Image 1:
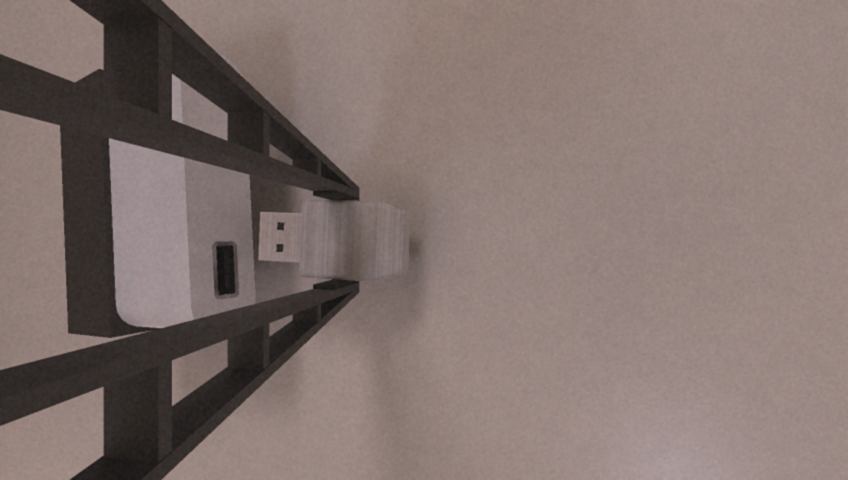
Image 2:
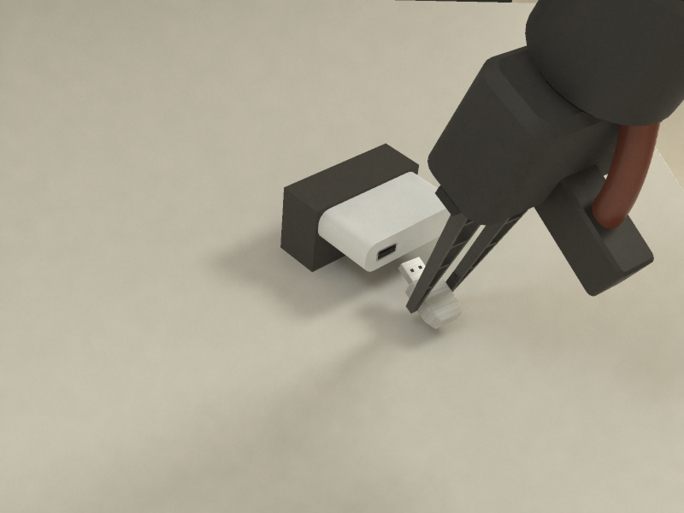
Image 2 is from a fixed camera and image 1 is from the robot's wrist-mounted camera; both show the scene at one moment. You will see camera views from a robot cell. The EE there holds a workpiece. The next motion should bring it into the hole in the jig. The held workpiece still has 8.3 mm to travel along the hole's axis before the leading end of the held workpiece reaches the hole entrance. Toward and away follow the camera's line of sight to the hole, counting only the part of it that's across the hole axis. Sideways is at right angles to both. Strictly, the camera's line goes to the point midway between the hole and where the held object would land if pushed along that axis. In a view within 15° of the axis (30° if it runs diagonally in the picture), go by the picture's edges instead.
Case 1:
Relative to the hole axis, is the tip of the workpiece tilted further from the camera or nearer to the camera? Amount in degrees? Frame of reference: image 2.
nearer, 11 degrees
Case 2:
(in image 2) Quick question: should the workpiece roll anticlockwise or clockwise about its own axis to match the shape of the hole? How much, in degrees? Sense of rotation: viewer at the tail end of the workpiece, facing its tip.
0 degrees
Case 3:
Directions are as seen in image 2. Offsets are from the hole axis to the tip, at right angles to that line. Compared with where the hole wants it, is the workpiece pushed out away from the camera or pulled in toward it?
Pushed out
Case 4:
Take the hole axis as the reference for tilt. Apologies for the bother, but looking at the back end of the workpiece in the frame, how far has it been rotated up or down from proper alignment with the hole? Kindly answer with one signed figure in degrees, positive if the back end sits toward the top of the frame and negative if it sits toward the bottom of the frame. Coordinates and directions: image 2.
-19°
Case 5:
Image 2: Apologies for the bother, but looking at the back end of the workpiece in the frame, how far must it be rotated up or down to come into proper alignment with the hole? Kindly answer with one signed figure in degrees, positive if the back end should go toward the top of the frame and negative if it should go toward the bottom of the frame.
+19°
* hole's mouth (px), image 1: (225, 269)
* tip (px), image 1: (263, 236)
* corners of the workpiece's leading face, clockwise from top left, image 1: (259, 211), (269, 212), (267, 259), (257, 260)
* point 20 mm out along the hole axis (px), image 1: (281, 267)
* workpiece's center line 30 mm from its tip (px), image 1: (379, 241)
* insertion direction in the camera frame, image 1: [-0.86, 0.06, 0.51]
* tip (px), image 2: (408, 262)
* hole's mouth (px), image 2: (386, 251)
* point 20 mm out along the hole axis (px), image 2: (415, 272)
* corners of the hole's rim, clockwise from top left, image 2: (378, 252), (396, 243), (395, 251), (377, 260)
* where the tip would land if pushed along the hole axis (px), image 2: (396, 253)
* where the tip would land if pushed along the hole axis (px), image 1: (242, 238)
